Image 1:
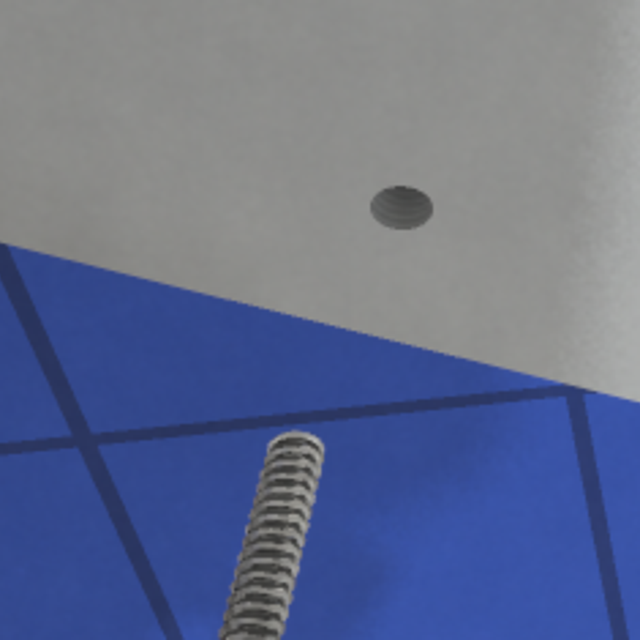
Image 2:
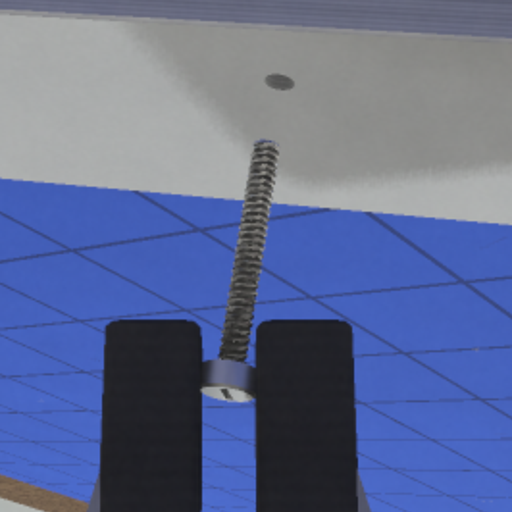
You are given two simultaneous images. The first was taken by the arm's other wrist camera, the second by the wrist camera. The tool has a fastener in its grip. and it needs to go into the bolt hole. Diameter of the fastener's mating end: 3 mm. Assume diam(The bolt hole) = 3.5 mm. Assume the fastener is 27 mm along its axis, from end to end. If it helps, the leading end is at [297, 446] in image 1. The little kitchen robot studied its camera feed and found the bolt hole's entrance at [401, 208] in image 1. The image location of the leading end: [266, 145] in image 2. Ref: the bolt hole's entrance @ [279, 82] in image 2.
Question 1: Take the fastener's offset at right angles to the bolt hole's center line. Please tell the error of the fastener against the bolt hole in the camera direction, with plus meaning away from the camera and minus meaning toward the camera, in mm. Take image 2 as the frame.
-7.2 mm
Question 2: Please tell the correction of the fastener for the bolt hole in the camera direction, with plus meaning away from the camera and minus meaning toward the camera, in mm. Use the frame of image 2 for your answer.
+7.2 mm
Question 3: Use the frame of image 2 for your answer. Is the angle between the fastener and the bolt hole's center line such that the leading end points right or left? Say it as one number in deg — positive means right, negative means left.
-1
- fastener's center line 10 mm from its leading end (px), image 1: [254, 620]
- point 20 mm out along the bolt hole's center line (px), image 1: [344, 514]
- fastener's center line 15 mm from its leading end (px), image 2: [245, 278]
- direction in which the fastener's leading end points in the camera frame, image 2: [0.15, -0.92, 0.35]
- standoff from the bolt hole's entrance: 11.6 mm
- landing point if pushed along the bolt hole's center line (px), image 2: [284, 49]
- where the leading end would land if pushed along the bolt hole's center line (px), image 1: [334, 280]
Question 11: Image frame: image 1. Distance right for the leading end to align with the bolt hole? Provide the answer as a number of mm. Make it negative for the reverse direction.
+2.9
